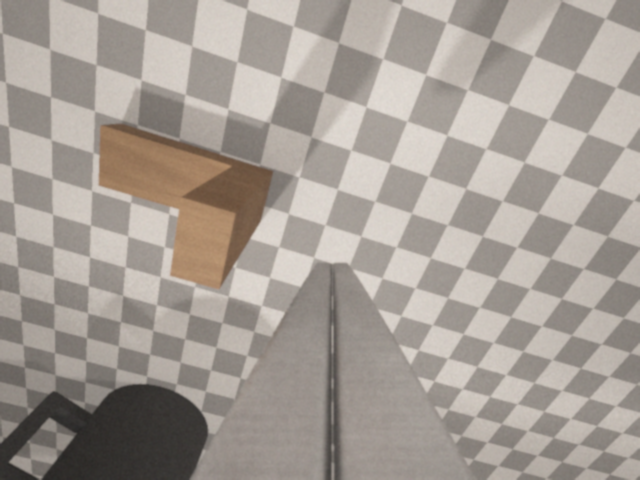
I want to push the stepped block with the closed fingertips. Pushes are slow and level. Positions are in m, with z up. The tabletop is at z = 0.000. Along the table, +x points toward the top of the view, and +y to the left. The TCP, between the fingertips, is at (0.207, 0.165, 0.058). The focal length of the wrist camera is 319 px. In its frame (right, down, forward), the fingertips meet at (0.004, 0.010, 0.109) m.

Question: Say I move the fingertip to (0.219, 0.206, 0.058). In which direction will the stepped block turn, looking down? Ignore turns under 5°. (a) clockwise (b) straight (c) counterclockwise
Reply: b

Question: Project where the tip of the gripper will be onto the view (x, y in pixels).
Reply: (210, 235)

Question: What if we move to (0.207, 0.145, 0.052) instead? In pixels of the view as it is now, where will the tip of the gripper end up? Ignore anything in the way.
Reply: (387, 262)
